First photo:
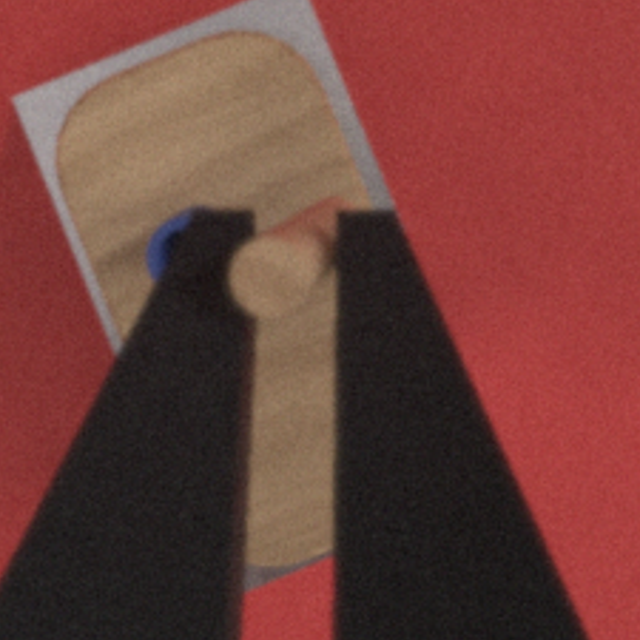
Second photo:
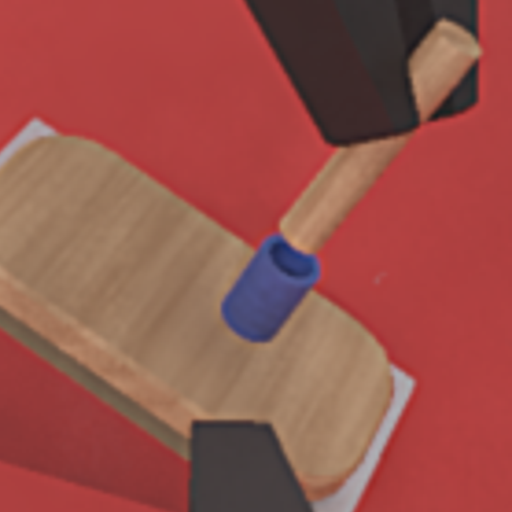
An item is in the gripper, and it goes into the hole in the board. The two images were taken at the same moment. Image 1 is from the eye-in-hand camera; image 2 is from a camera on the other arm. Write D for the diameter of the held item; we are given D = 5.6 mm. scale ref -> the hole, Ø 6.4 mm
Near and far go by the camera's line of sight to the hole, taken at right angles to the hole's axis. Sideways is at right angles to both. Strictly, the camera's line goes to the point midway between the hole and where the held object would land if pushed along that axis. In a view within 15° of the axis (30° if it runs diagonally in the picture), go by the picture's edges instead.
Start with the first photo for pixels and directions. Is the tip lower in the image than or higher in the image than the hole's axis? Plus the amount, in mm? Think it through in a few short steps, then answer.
Tip at [334, 225], hole at [186, 257]
Gap along the axis ≈ 17.3 mm
Pushed straight in, it lands at [336, 206]
Its miss has a component of 50.3 px toward the top of the picture
Scale that way ≈ 9.19 px/mm
Offset = 50.3 / 9.19 = 5.5 mm
Final answer: higher, 5.5 mm

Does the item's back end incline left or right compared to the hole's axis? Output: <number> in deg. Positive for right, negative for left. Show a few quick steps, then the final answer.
Tip at [334, 225]
30 mm back along its center line: [272, 274]
If it were straight, that would be at [328, 275]
The difference has a component of 56.5 px left
At about 13.92 px/mm, that's 56.5 / 13.92 = 4.1 mm
Its back end leans asin(4.1 / 30) = 8° that way, so its tip points right
Final answer: -8

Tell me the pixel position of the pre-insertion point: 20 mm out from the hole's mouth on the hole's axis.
[157, 288]

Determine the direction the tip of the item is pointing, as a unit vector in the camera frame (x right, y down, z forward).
[0.14, 0.05, 0.99]

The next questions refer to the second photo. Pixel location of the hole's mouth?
[291, 259]

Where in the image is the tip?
[300, 236]

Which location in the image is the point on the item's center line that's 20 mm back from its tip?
[398, 114]

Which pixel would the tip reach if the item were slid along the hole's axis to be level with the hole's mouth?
[235, 327]
